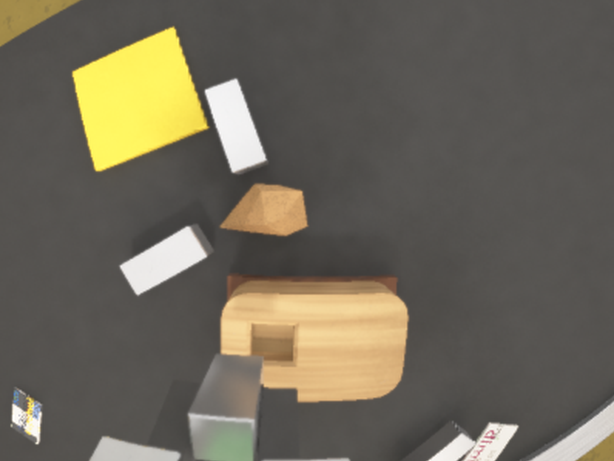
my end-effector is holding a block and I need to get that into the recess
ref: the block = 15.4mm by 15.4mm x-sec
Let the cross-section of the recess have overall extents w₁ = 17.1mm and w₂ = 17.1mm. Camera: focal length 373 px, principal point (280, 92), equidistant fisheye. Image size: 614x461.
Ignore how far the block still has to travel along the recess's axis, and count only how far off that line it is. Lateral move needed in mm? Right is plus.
9.2 mm
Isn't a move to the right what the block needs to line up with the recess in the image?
Yes
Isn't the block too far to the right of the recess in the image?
No
